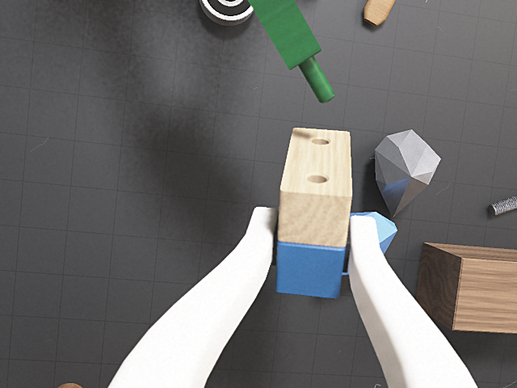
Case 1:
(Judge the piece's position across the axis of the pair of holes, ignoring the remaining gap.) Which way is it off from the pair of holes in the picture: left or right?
Left
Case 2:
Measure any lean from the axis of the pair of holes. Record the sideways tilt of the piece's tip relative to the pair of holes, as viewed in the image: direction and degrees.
Right, 33°
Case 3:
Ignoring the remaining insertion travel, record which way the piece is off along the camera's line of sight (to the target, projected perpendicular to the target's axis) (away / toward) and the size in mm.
Away, 18 mm
